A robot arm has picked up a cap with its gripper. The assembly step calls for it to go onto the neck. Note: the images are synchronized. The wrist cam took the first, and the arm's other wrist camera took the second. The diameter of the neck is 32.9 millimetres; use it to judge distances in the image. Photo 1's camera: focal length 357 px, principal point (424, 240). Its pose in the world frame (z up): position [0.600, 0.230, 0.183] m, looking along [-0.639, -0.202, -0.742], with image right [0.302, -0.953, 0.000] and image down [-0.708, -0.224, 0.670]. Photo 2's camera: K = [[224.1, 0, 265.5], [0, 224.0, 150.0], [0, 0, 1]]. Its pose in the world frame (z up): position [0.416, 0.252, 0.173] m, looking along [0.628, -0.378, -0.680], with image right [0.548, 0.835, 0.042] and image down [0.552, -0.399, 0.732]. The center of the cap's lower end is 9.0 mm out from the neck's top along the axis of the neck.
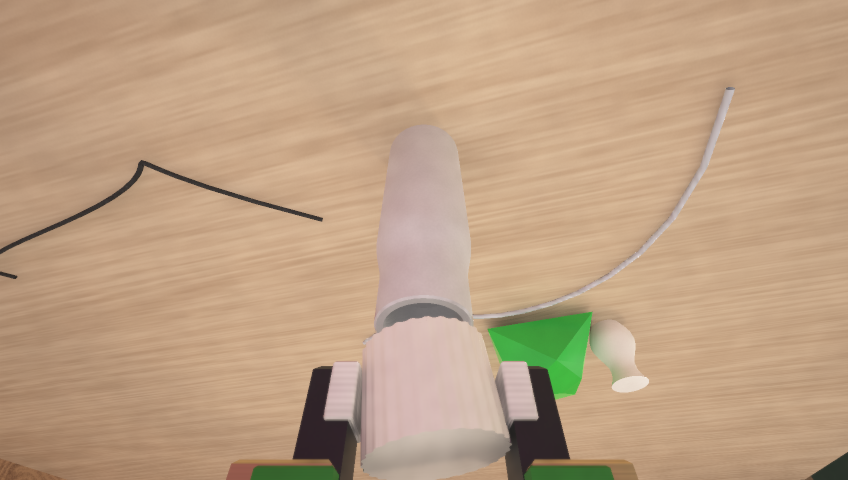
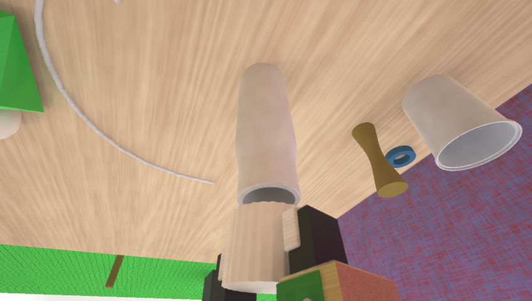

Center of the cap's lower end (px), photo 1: (423, 352)
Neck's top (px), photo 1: (423, 328)
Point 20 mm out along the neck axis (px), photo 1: (423, 387)
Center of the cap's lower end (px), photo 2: (270, 218)
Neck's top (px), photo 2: (269, 201)
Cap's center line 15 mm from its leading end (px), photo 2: (269, 251)
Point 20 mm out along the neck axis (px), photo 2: (271, 240)
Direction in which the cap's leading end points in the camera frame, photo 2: [0.04, -0.79, 0.62]
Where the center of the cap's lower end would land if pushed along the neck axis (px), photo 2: (269, 201)
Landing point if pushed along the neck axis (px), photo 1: (423, 328)
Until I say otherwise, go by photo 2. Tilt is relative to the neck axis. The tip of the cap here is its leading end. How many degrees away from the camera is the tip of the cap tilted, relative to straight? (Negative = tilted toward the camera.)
-5°
